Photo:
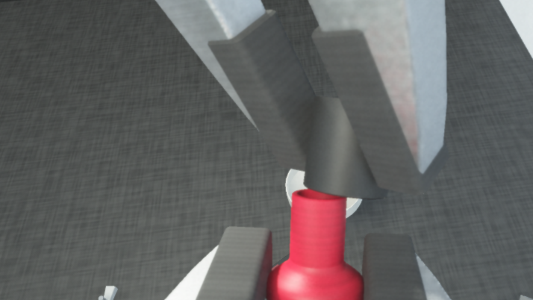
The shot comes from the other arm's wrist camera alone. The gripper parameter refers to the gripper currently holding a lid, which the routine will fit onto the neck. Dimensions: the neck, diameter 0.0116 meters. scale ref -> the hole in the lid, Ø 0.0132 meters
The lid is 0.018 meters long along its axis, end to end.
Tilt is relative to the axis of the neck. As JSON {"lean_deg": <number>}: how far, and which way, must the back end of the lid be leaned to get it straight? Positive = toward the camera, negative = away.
{"lean_deg": 3}

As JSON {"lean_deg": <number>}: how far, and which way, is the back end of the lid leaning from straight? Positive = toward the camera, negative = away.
{"lean_deg": -3}

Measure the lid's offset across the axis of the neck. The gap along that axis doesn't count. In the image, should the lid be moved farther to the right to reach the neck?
No

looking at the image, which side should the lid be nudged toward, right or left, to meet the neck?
left

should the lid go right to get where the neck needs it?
no

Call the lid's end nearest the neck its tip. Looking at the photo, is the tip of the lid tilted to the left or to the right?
To the left.

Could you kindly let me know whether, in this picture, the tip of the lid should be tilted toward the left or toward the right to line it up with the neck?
The tip should be tilted toward the right.

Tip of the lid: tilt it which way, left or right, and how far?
5° to the right
